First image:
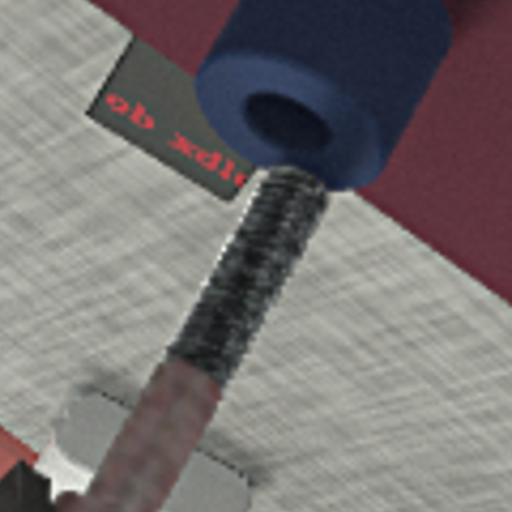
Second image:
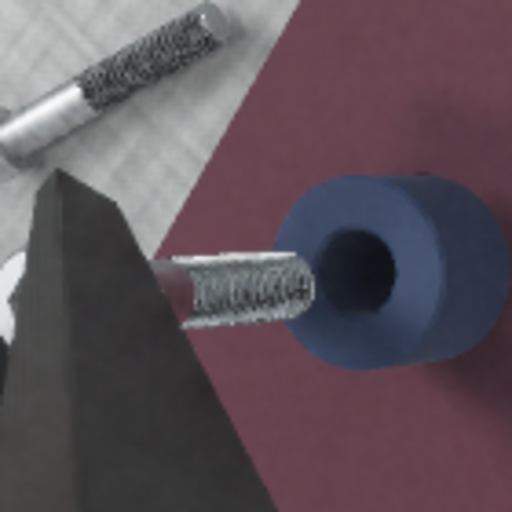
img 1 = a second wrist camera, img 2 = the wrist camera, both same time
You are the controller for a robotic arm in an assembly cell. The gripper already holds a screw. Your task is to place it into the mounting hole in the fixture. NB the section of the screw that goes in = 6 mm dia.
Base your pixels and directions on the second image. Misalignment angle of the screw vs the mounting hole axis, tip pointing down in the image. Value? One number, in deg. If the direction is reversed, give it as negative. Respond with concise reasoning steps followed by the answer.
Tip at [286, 285]
10 mm back along its center line: [228, 289]
If it were straight, that would be at [228, 289]
The difference has a component of 0.0 px up in the image
At about 11.92 px/mm, that's 0.0 / 11.92 = 0.0 mm
Its back end leans asin(0.0 / 10) = 0° that way
Final answer: 0
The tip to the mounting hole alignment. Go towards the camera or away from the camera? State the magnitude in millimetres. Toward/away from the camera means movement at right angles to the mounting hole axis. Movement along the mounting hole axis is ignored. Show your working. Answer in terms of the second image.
The second image: tip at [286, 285], mounting hole at [354, 272]
The first image: tip at [299, 186], mounting hole at [287, 125]
Let g be the gap along the axis, d the offset away from the second image's camera, and s the offset downward in the second image
s ≈ 0.7 mm
In the second image it looks 6.0 mm out along the axis: 0.46 g + 0.89 d = 6.0
In the first image it looks 3.8 mm out along the axis: 0.86 g + 0.46 d - 0.23 s = 3.8
Solving: g = 1.4 mm, d = 6.0 mm
Final answer: towards, 6.0 mm
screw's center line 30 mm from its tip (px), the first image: [132, 483]
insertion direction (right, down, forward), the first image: [0.47, -0.80, 0.38]
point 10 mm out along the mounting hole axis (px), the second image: [299, 276]
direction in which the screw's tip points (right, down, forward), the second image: [0.59, 0.02, 0.81]
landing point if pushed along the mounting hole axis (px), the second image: [294, 285]
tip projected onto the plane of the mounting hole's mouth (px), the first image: [306, 174]
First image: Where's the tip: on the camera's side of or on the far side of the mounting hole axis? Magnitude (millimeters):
far side, 5.1 mm
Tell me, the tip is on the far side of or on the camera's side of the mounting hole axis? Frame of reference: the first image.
far side
